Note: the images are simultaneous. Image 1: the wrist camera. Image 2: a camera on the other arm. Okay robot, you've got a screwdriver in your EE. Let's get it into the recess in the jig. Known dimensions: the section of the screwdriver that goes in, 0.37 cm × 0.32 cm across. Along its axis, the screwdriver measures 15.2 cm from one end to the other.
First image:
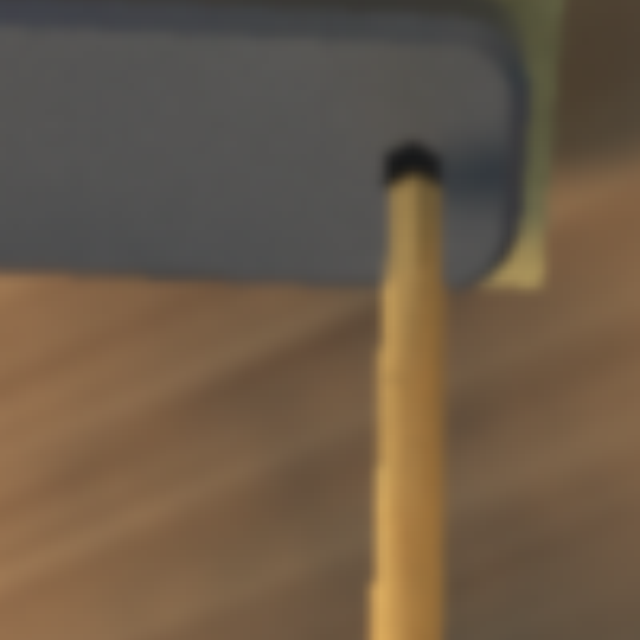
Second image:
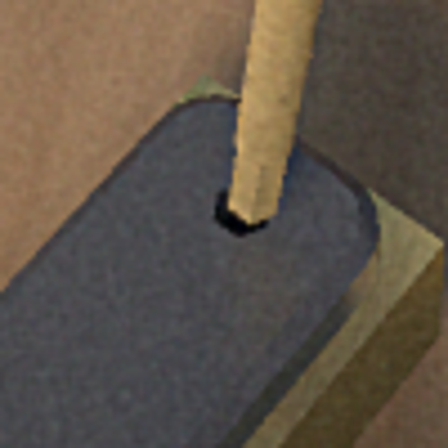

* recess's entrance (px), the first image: [412, 171]
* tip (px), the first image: [415, 200]
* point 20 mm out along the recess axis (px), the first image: [411, 321]
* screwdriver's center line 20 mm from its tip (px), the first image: [412, 394]
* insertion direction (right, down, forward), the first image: [-0.01, -0.67, 0.75]
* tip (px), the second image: [253, 199]
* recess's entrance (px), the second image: [242, 209]
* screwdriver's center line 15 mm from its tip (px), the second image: [269, 107]
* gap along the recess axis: 2.2 mm
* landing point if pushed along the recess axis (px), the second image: [254, 214]
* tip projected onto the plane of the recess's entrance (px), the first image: [415, 184]
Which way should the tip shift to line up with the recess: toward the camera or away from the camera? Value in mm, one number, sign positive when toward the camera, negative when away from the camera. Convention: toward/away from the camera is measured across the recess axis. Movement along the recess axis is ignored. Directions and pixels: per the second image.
-0.4
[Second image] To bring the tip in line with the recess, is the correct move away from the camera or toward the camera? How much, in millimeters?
away, 0.4 mm
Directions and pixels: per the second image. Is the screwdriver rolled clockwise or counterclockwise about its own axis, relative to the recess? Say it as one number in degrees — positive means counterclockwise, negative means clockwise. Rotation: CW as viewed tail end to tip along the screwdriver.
1
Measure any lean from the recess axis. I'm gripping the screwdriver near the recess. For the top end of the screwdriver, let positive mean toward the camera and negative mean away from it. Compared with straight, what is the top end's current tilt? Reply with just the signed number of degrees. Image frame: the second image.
6
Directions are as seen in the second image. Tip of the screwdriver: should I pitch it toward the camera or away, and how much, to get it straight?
Toward, 6°
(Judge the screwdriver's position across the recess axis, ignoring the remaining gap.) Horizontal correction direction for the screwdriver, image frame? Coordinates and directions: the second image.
left
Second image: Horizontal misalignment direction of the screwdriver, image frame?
right
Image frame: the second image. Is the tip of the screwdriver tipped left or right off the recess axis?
left
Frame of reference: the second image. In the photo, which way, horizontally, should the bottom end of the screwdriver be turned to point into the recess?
Right
